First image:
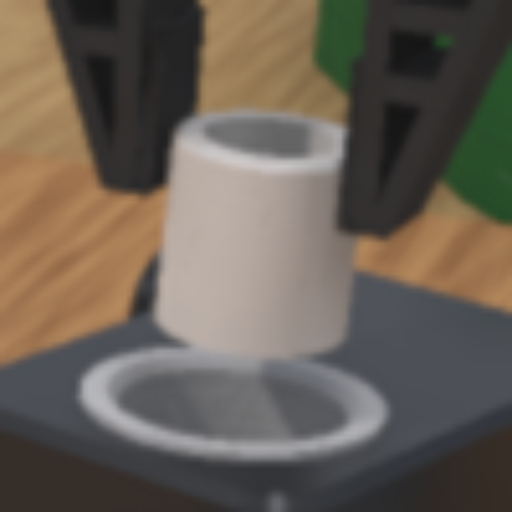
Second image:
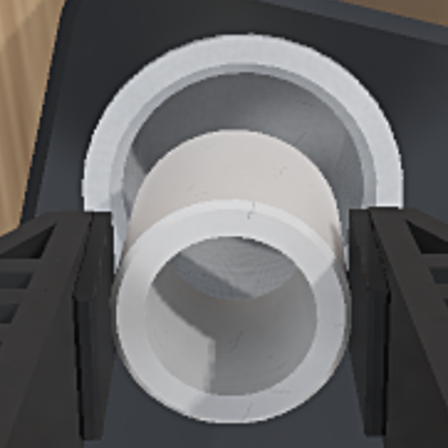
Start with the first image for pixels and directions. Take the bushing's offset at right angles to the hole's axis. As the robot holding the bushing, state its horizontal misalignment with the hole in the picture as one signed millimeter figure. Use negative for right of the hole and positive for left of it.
-1.2 mm

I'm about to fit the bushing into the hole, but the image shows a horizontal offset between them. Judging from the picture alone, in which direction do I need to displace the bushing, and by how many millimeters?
Left, 1.2 mm.

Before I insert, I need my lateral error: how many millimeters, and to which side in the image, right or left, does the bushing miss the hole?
1.2 mm, right
